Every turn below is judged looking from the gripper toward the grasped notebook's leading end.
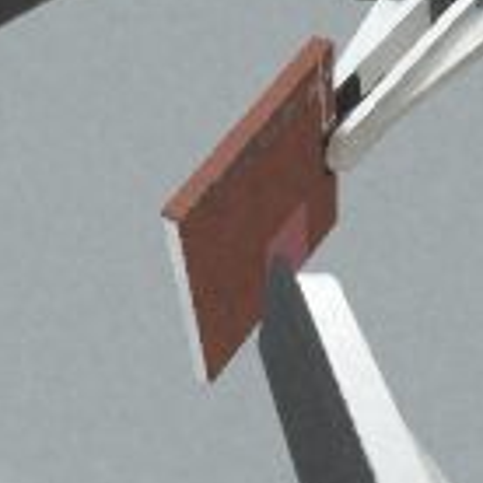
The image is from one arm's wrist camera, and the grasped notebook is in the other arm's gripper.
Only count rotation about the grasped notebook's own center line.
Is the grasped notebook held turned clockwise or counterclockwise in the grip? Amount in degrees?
9 degrees counterclockwise
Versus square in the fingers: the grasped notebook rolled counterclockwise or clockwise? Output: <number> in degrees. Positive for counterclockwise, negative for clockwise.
9
